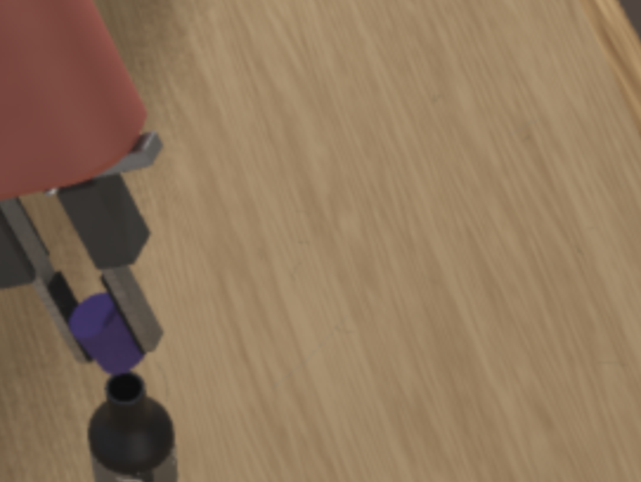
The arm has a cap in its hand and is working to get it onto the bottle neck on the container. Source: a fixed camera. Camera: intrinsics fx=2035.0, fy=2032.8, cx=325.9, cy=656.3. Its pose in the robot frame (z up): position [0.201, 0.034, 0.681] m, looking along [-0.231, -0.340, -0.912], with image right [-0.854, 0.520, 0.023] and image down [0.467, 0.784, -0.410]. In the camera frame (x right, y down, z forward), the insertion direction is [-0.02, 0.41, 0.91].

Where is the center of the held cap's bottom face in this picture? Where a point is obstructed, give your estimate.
(124, 352)
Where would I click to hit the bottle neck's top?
(125, 387)
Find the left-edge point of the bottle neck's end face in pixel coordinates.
(104, 389)
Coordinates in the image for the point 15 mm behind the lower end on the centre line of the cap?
(101, 323)
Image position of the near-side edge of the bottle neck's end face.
(127, 405)
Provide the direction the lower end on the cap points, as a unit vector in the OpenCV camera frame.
[0.43, 0.50, 0.76]
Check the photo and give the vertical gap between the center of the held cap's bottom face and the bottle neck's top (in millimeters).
20.1 mm
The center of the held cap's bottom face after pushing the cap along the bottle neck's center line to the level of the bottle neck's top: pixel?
(128, 385)
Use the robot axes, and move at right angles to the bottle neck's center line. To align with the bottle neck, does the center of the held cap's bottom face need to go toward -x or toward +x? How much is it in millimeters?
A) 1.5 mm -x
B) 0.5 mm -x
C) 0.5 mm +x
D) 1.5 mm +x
D
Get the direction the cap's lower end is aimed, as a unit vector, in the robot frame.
[-0.31, 0.35, -0.88]
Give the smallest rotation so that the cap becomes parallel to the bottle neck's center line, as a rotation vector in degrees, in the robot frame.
[-21, -18, 0]
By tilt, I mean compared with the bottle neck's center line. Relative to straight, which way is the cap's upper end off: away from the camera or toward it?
Its upper end is off away from the camera.
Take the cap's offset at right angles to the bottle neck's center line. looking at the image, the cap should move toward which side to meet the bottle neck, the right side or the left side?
the left side
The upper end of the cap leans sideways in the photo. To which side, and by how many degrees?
Left, 24.9°
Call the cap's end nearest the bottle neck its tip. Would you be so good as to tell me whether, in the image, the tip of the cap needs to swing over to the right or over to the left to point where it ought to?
It needs to swing 24.9° over to the left.
